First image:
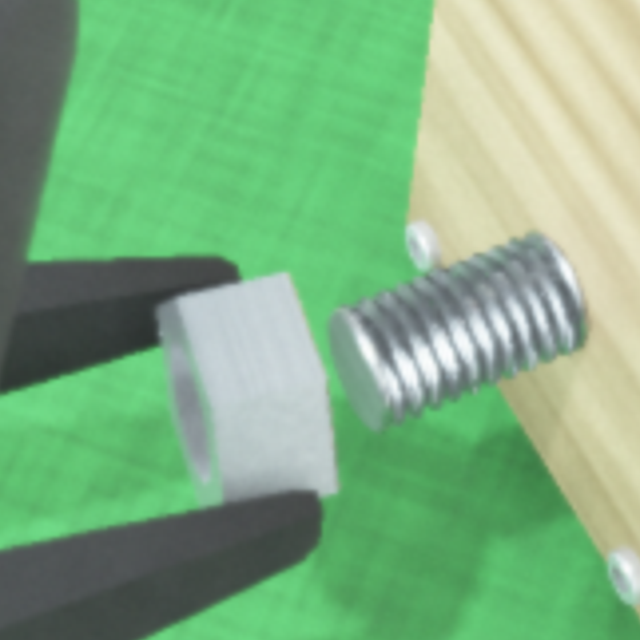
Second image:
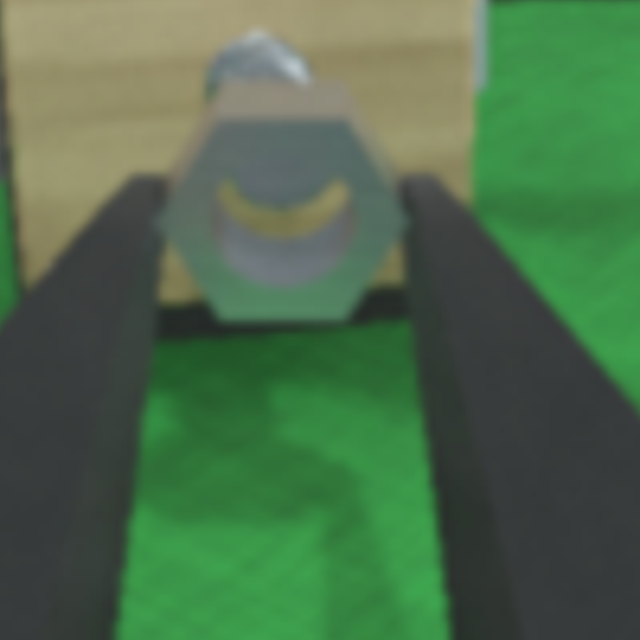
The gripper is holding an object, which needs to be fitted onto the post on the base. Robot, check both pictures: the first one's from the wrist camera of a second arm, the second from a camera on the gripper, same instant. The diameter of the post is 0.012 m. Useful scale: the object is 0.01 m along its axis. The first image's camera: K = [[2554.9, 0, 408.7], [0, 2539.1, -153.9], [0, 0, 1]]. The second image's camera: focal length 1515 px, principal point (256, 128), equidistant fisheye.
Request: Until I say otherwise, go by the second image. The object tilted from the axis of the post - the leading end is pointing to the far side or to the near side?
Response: far side
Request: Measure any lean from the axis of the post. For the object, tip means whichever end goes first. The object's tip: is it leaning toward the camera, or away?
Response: away
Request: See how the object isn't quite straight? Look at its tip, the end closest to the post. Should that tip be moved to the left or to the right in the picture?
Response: Left
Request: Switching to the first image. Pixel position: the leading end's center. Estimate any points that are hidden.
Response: (301, 383)
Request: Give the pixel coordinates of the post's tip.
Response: (354, 371)
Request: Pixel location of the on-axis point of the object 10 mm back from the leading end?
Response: (192, 410)
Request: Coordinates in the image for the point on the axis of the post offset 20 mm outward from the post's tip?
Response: (146, 456)
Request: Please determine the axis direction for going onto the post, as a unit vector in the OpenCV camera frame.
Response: [0.88, -0.29, 0.37]
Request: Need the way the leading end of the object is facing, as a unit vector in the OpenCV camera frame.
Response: [0.94, -0.18, 0.29]
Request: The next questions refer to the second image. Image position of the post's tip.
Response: (285, 157)
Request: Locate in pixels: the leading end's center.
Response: (282, 177)
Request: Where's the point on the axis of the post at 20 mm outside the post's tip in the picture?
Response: (320, 246)
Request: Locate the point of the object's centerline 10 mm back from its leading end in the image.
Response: (283, 221)
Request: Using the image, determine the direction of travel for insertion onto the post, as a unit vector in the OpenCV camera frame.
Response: [-0.13, -0.36, 0.92]
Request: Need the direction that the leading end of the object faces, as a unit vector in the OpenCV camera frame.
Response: [0.02, -0.36, 0.93]
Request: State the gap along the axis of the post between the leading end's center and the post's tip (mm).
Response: 4.7 mm
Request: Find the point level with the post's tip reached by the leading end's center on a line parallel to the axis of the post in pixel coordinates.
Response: (275, 158)
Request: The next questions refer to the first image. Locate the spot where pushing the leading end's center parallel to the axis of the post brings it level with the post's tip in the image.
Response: (349, 364)
